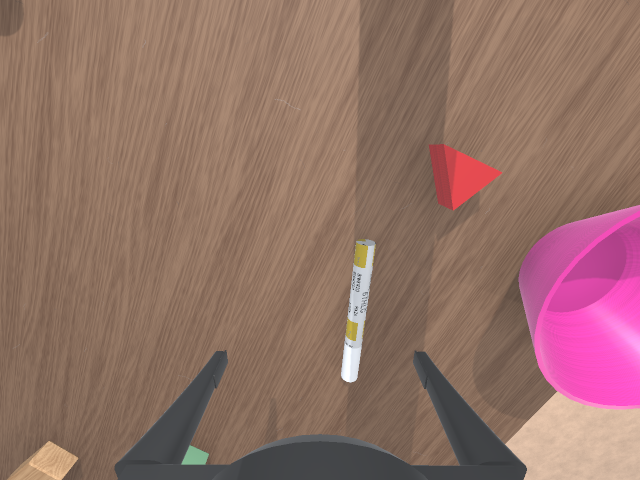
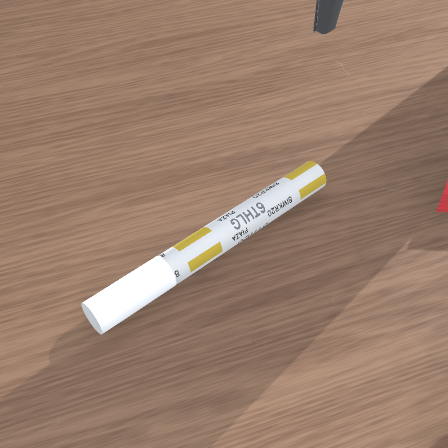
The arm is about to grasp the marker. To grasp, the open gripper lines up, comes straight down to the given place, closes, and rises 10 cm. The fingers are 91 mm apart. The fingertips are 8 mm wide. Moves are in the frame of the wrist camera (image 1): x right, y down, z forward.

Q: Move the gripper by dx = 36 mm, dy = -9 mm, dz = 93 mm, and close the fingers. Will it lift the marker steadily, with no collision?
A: No.

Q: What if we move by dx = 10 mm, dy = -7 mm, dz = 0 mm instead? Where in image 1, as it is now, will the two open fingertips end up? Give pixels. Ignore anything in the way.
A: [248, 342] and [435, 342]

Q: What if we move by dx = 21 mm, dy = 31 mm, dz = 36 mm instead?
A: [280, 379] and [425, 380]

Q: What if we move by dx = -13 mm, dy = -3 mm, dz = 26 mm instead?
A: [220, 330] and [374, 331]

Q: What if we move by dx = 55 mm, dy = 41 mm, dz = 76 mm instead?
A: [331, 365] and [448, 365]

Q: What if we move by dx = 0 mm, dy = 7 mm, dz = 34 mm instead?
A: [247, 343] and [393, 343]

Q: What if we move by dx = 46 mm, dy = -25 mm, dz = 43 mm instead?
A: [321, 288] and [460, 289]
